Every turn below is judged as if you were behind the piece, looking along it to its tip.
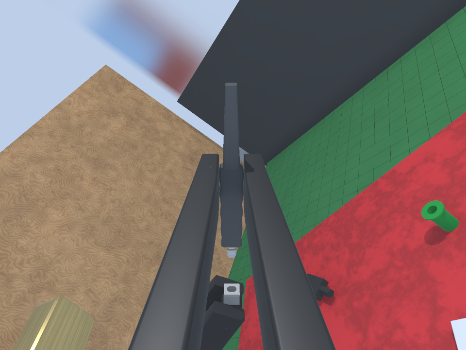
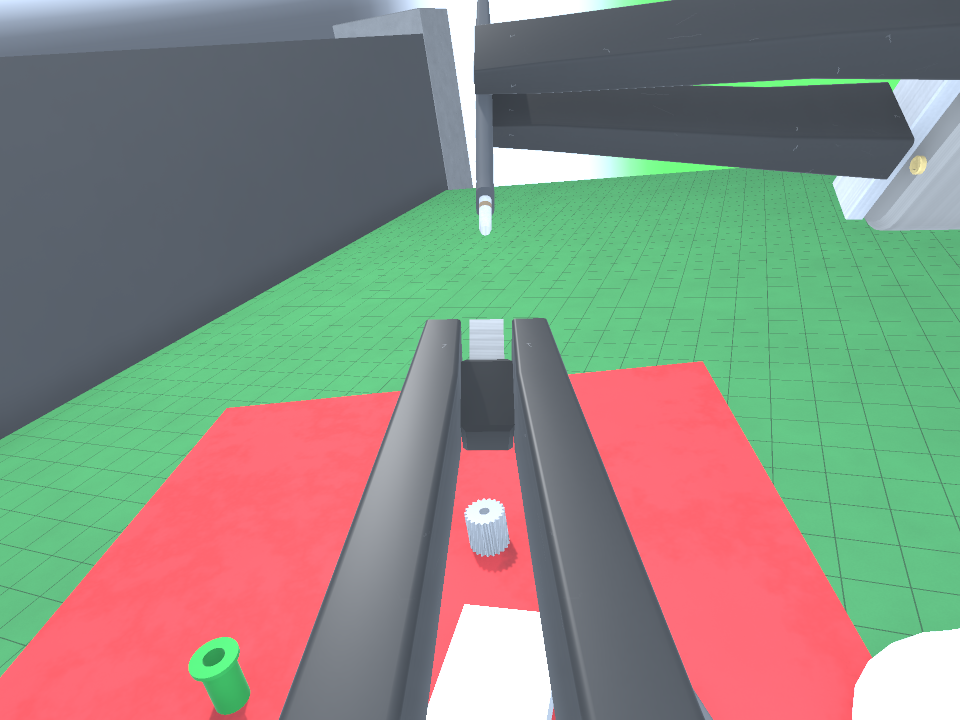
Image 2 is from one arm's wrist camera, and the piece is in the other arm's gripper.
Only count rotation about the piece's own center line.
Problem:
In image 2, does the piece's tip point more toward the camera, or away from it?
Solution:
Toward
